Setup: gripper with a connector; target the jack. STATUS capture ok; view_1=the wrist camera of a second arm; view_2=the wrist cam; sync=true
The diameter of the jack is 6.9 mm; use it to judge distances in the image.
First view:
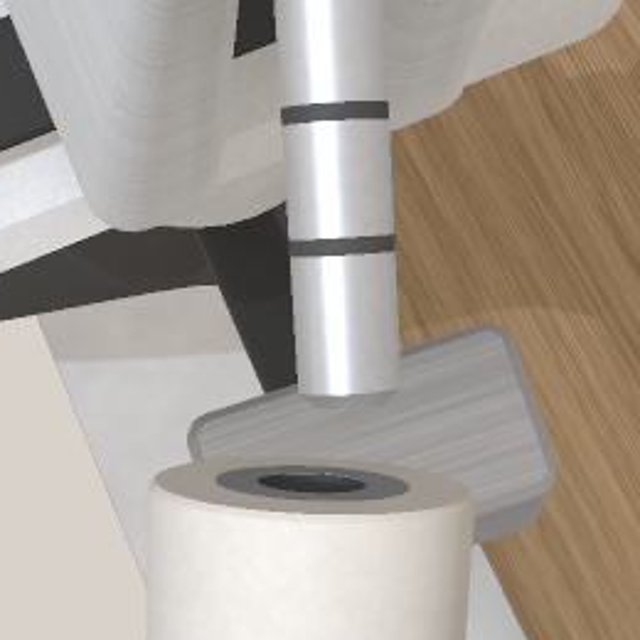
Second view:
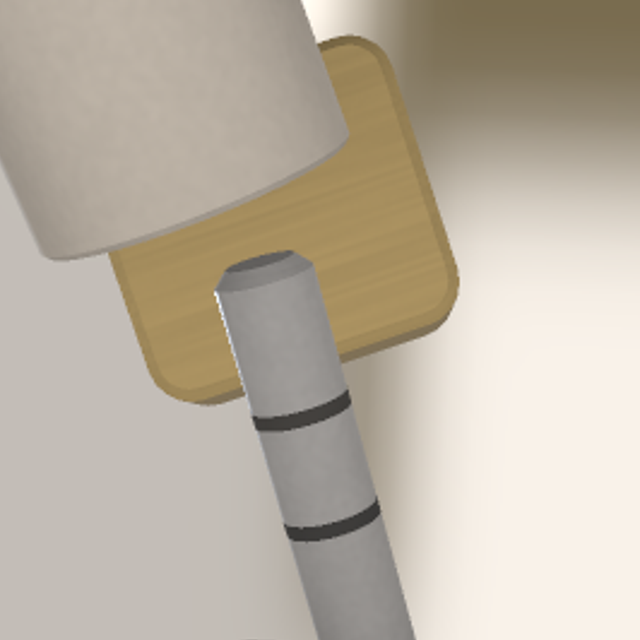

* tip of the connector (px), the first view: (350, 404)
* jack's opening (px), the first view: (312, 483)
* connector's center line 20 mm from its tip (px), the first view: (331, 60)
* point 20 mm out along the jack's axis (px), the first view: (325, 143)
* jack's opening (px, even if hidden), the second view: (197, 197)
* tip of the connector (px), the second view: (259, 261)
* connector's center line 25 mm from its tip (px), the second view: (362, 624)
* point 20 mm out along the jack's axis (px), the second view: (314, 487)
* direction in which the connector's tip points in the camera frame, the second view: [-0.24, -0.90, -0.37]
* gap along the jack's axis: 5 mm
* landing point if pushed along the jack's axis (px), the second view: (230, 187)
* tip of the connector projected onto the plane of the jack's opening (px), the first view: (347, 481)
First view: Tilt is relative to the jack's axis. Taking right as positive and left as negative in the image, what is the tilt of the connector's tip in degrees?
6°
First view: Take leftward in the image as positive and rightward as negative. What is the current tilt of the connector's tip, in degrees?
-6°
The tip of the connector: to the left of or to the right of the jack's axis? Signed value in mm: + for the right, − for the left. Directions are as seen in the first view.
+2
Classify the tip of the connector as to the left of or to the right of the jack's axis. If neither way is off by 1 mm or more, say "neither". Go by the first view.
right
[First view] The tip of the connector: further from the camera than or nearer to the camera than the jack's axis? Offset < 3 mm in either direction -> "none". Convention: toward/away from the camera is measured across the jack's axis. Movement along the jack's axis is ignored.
none
